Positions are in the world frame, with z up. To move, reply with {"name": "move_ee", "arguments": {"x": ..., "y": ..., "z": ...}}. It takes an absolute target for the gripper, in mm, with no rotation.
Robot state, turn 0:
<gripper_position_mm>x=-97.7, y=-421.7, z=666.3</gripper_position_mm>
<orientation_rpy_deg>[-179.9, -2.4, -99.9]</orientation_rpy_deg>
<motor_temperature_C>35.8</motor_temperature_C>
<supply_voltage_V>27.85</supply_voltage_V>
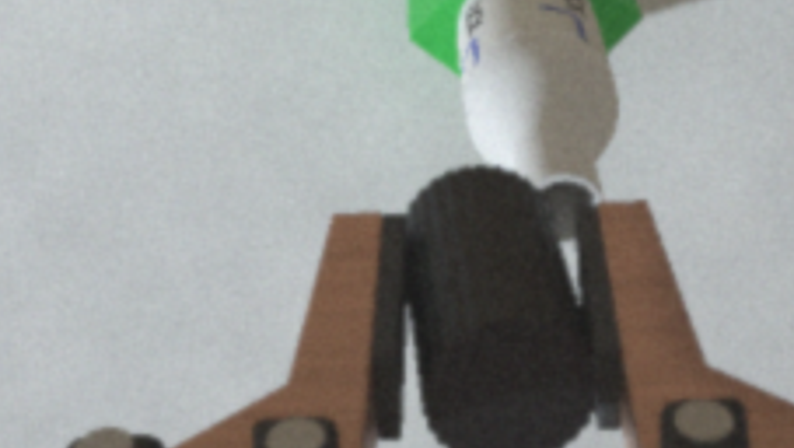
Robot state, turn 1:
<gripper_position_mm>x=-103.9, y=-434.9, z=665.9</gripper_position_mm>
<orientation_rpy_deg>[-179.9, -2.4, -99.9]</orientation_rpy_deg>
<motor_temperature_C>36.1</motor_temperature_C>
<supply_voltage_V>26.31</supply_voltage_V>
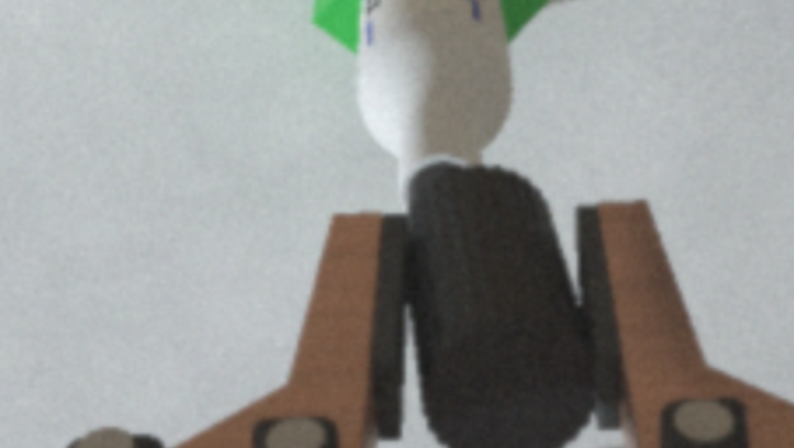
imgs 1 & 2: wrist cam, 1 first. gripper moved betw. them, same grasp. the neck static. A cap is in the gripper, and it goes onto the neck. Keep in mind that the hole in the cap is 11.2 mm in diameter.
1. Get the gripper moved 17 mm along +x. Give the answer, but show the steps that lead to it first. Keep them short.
Now at x=-103.9, y=-434.9, z=665.9
Move by x=17.0, y=0.0, z=0.0
x: -103.9 + 17.0 = -86.9
y: -434.9 + 0.0 = -434.9
z: 665.9 + 0.0 = 665.9
Final answer: {"name": "move_ee", "arguments": {"x": -86.9, "y": -434.9, "z": 665.9}}
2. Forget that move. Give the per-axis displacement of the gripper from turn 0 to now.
x=-6.2, y=-13.2, z=-0.4
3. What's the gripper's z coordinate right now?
665.9 mm
